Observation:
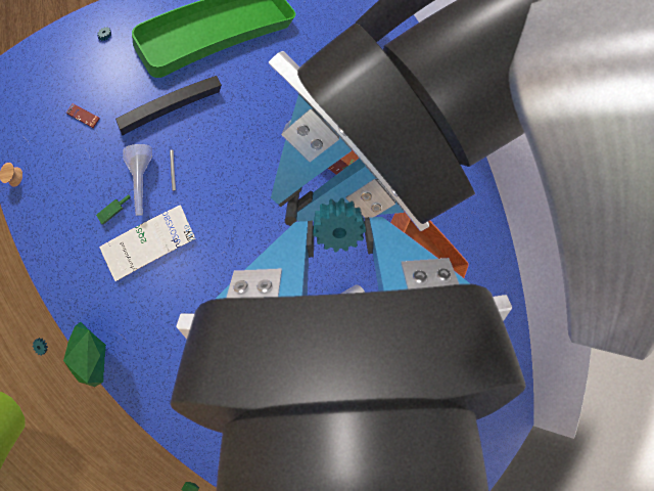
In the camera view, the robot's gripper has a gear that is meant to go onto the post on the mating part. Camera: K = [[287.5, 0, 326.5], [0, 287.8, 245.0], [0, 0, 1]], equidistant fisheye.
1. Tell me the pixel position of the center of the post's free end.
[290, 221]

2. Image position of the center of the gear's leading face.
[338, 218]

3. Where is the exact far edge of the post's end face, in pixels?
[290, 226]

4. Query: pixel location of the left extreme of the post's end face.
[284, 221]

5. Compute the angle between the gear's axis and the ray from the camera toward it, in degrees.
37

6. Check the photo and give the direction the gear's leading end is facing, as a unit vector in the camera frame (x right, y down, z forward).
[-0.01, -0.68, 0.74]

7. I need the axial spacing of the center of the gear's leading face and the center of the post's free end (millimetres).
2.9

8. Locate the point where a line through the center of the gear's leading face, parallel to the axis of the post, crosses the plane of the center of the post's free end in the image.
[338, 214]

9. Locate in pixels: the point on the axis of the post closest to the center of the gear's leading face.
[290, 225]

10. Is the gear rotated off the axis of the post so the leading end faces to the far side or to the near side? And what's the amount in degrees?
1 degree to the near side

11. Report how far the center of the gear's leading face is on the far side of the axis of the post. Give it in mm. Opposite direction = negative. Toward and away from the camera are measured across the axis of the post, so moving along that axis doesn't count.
-4.2

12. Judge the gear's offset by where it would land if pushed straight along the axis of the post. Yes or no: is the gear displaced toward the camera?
Yes

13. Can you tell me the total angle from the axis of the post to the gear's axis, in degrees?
1
